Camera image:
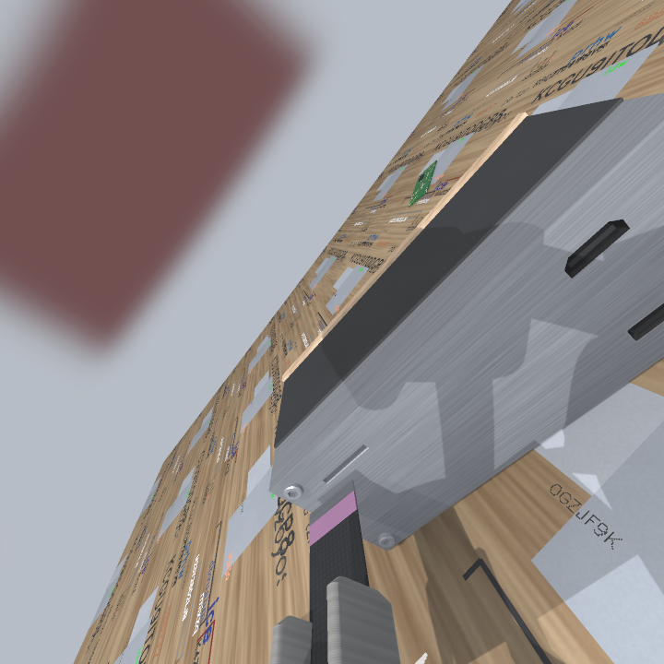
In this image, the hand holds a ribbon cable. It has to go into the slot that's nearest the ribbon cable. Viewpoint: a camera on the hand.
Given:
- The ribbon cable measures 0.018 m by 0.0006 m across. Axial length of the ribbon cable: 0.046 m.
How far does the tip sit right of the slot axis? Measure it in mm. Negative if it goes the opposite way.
-4.5
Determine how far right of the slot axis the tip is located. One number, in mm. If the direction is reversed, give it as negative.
-4.5
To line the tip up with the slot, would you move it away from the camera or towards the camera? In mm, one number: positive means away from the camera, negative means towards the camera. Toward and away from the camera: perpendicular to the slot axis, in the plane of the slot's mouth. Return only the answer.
-5.4
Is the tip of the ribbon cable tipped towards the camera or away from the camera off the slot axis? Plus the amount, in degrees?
away, 5 degrees
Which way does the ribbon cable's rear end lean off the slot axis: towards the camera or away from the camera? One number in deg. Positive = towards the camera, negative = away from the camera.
+5
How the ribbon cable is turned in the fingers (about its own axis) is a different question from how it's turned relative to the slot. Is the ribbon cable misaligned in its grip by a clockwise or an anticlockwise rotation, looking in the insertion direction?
Clockwise
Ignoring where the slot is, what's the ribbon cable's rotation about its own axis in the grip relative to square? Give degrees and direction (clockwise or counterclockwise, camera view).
7° clockwise
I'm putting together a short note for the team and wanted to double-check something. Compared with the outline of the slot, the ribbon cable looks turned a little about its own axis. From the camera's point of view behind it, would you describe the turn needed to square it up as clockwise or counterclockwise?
Counterclockwise
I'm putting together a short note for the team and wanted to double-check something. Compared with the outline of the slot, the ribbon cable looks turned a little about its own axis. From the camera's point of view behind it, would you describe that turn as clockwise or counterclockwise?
Clockwise
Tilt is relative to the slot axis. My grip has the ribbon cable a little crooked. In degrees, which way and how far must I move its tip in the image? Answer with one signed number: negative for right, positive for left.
-2°
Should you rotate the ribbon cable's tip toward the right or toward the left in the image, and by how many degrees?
Toward the right, 2°
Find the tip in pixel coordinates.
[331, 497]
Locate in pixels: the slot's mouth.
[344, 465]
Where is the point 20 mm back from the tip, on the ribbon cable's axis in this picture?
[335, 566]
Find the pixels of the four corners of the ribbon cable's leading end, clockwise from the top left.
[309, 514], [351, 479], [353, 480], [311, 515]
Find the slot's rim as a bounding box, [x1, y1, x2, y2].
[322, 445, 367, 483]
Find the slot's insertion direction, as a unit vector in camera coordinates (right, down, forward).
[-0.03, -0.45, 0.89]
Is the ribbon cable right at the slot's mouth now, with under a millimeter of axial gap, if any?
no
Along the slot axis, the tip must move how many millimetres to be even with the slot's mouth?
6.7 mm
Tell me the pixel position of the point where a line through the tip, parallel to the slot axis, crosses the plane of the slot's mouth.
[330, 478]
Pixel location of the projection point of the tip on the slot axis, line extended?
[345, 483]
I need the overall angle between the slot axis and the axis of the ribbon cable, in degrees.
5 degrees
